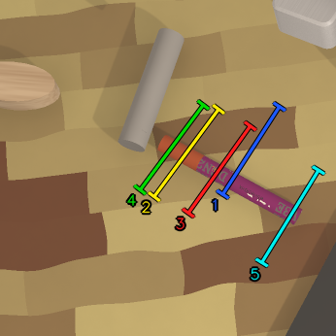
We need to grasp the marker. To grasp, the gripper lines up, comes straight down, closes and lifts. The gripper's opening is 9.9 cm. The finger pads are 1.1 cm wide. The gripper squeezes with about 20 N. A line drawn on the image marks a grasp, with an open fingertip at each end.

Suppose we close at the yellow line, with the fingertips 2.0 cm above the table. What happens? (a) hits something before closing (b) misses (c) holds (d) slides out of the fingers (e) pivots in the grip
b
